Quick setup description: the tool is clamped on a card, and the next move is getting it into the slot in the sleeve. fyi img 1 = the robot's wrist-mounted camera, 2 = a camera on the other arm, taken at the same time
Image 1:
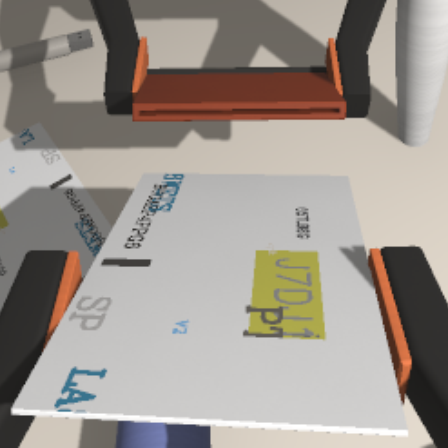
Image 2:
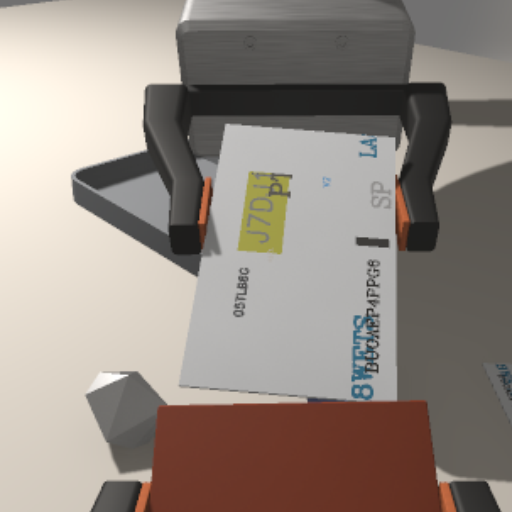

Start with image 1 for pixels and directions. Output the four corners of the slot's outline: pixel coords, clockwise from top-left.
(141, 110), (336, 108), (336, 113), (141, 115)
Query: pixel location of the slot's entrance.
(239, 111)
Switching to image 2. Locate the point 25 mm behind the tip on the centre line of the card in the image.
(295, 304)
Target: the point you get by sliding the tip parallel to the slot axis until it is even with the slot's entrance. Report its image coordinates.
(287, 423)
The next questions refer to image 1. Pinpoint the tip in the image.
(244, 175)
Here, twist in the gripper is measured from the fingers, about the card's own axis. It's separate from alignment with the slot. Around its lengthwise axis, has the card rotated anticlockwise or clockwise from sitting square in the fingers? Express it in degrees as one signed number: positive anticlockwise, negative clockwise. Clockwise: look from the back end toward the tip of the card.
1
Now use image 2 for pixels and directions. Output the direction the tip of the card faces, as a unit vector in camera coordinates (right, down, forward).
[-0.08, 0.86, -0.51]
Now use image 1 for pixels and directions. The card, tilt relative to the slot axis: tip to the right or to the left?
Right
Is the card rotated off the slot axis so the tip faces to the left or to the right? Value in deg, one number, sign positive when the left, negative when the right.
-6
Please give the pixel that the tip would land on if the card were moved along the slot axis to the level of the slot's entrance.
(243, 166)
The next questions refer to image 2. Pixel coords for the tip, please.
(287, 395)
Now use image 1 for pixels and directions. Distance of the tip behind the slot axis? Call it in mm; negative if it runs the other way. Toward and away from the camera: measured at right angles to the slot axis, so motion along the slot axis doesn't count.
15
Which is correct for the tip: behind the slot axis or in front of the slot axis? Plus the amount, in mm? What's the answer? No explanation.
15 mm behind
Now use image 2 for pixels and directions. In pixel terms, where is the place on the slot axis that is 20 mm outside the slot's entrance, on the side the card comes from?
(291, 321)
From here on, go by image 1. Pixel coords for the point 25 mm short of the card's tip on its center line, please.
(237, 218)
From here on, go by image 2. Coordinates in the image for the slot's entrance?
(292, 405)
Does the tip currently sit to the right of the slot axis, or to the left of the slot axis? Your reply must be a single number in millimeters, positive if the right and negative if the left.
-1
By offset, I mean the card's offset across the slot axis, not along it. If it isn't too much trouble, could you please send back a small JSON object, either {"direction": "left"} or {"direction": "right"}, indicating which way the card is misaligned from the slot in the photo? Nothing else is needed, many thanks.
{"direction": "left"}
